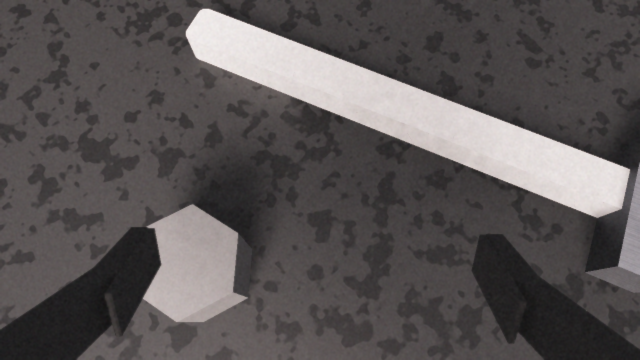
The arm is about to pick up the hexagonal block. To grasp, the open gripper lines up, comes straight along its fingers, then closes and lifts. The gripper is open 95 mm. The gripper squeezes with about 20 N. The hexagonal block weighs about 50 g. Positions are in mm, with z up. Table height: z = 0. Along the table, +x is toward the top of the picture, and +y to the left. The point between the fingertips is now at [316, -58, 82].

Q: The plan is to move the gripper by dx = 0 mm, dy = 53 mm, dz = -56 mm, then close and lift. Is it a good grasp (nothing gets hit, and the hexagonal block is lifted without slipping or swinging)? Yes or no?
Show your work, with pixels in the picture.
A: Open fingertips: [81, 269] and [304, 274]
Their height above the table: 26 mm
Way in: clear.
The fingers overlap it by 24 mm from their tips.
Width at the pads: 39 mm
Once gripped, the pads press on it head-on.
Weight: about 50 g
Center of mass: [198, 266]
The pads can hold that.
Answer: Yes

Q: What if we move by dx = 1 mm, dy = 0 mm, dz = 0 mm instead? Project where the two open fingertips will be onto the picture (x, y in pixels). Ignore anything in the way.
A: [158, 244] and [474, 250]

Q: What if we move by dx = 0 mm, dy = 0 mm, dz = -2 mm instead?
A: [161, 247] and [472, 253]

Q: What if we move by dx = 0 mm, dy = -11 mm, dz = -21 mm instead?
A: [212, 256] and [484, 262]
